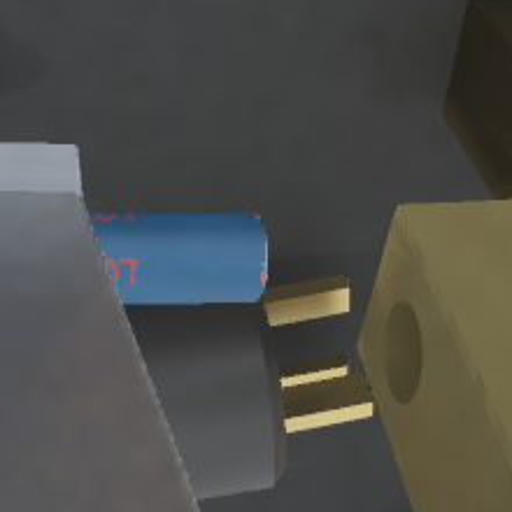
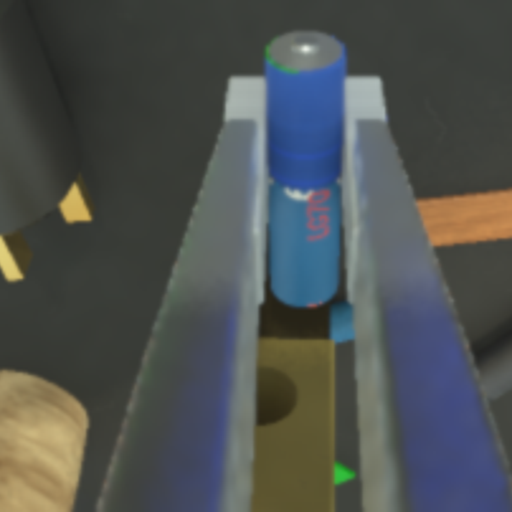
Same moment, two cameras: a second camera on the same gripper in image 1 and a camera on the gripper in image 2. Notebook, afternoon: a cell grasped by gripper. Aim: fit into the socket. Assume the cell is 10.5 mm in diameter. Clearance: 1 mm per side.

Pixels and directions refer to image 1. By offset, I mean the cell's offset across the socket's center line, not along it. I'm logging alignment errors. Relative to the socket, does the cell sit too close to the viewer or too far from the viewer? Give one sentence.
It sits too far from the viewer.

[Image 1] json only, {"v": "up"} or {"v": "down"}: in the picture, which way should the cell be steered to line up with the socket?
{"v": "down"}
